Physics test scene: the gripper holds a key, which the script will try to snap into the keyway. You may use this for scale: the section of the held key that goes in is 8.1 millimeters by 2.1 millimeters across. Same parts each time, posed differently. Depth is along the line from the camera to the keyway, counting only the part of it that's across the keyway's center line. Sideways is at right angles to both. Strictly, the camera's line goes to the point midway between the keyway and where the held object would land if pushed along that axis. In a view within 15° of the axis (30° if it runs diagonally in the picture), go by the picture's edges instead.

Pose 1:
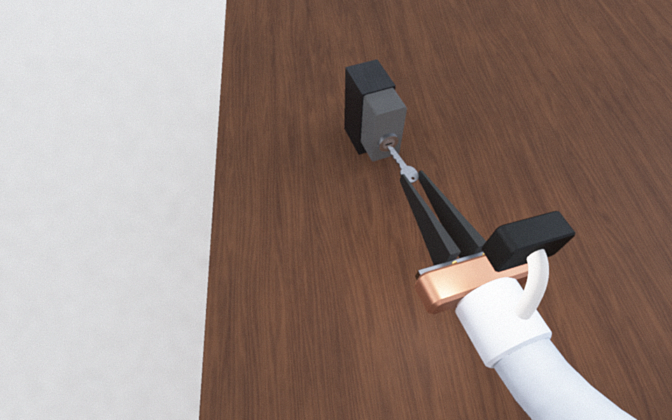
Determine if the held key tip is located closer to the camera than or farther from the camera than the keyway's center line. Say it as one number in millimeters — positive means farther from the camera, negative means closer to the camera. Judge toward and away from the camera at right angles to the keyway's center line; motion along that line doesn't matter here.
-3

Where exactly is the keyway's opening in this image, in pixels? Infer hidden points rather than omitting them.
(388, 143)

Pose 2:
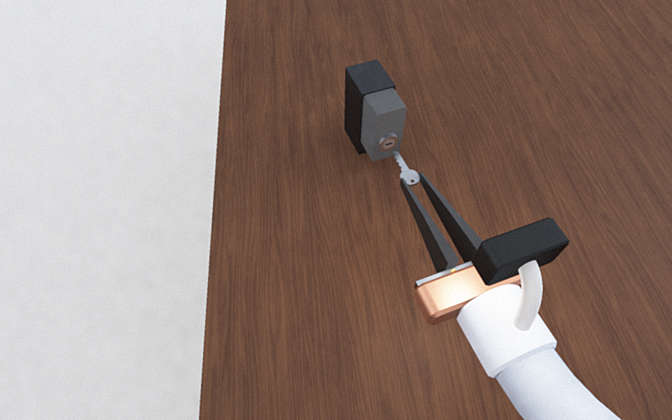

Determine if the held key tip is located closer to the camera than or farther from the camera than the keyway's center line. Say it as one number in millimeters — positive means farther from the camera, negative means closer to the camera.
0

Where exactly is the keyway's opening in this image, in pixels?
(388, 143)

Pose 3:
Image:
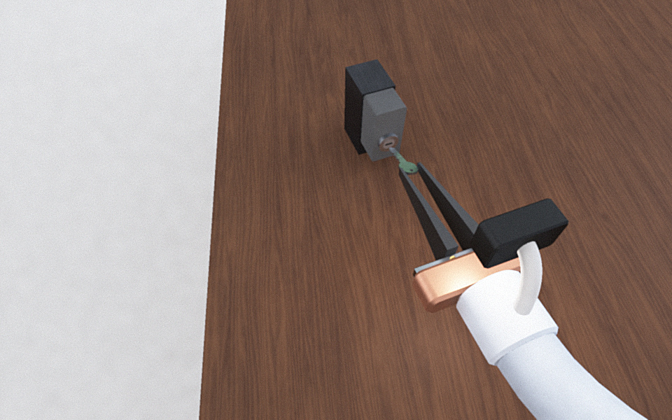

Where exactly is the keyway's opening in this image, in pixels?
(388, 143)

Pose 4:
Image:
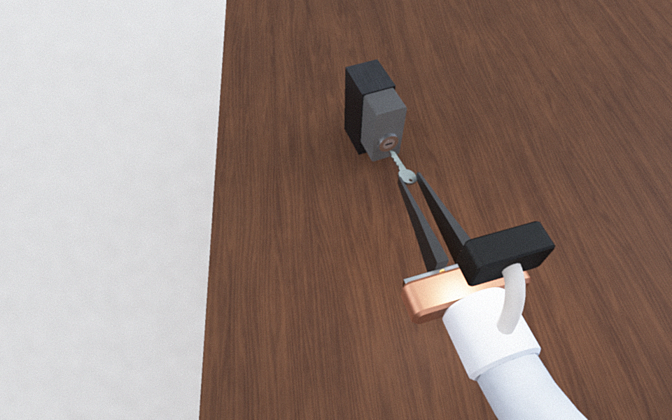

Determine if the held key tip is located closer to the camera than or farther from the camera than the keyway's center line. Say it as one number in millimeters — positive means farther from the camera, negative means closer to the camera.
-2

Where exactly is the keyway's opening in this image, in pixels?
(388, 143)

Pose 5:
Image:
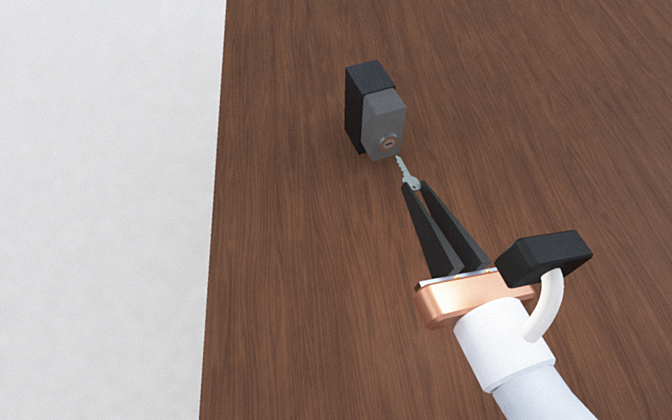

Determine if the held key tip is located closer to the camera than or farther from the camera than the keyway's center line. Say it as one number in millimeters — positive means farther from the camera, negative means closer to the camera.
-5

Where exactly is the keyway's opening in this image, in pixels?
(388, 143)

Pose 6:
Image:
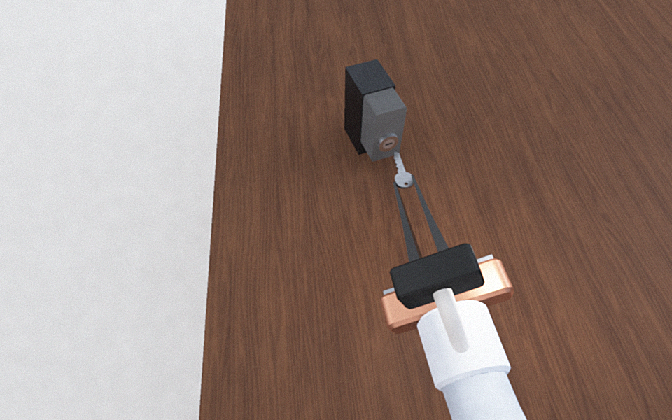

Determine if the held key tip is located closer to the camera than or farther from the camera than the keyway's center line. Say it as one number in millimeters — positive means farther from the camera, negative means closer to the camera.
-1

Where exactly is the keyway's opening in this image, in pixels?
(388, 143)

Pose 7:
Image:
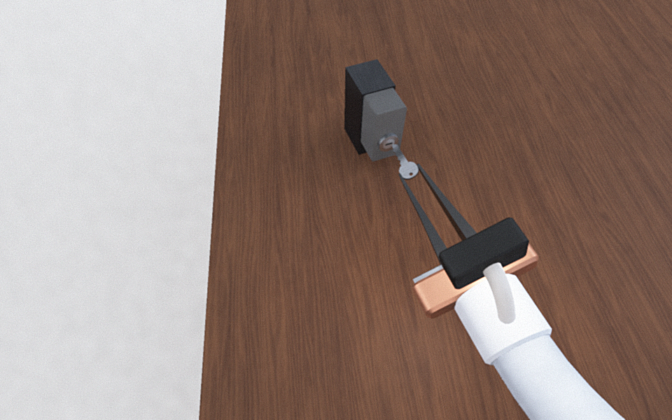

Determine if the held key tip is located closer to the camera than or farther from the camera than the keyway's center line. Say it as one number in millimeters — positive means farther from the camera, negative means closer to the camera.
4

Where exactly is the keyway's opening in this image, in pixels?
(388, 143)

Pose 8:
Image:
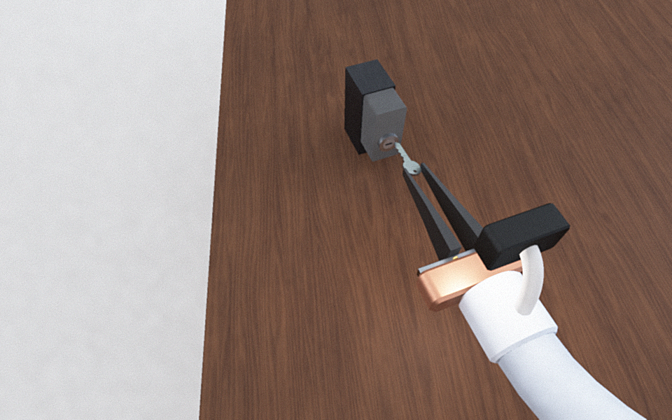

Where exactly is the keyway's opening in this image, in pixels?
(388, 143)
